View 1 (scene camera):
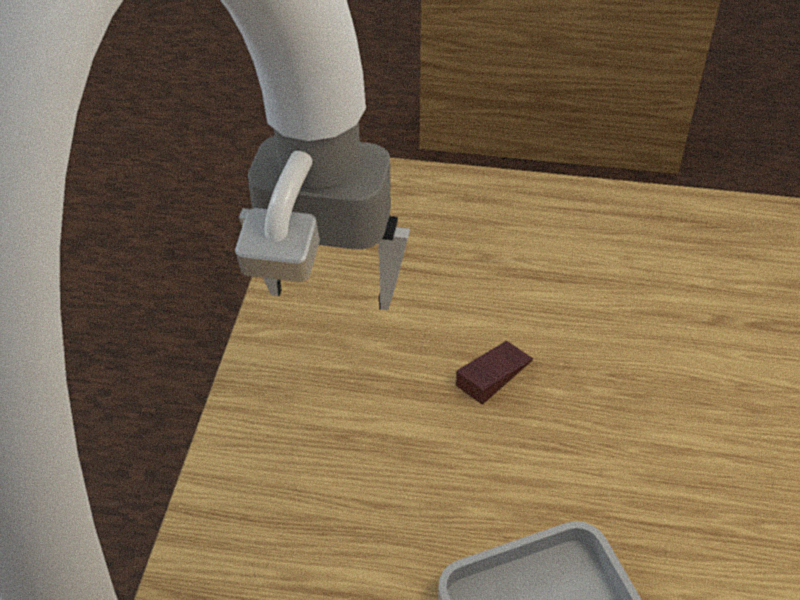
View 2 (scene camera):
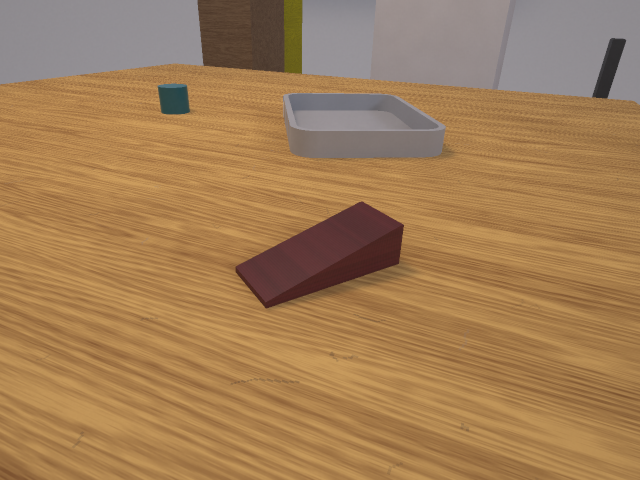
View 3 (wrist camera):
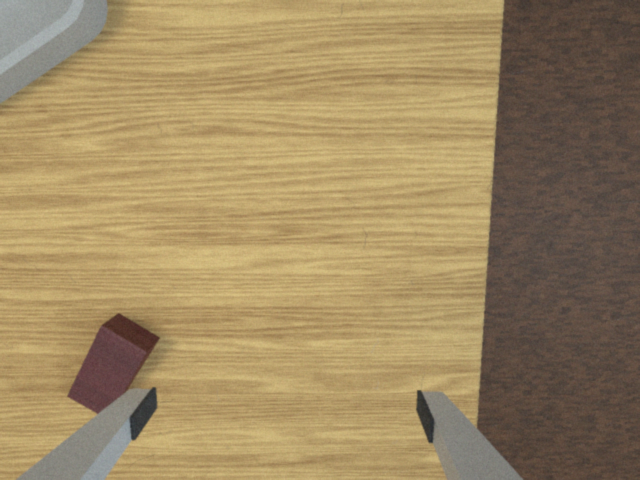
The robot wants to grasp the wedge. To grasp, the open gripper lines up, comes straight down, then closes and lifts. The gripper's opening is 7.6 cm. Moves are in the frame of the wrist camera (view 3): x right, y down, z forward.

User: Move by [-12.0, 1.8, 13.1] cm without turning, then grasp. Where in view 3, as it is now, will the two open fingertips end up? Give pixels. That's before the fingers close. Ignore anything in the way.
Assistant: [50, 343] and [172, 344]

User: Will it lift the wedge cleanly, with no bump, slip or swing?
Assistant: Yes.

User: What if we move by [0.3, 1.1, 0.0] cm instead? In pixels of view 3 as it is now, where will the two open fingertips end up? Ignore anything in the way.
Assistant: [168, 435] and [427, 438]

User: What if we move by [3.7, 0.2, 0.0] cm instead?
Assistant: [282, 403] and [542, 405]

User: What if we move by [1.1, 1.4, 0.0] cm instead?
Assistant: [196, 446] and [455, 448]

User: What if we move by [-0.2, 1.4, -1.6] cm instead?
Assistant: [124, 475] and [423, 478]

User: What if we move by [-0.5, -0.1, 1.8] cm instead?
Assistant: [165, 371] and [389, 373]

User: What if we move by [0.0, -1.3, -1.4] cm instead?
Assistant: [134, 367] and [429, 370]

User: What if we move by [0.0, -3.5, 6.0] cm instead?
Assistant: [212, 265] and [383, 266]
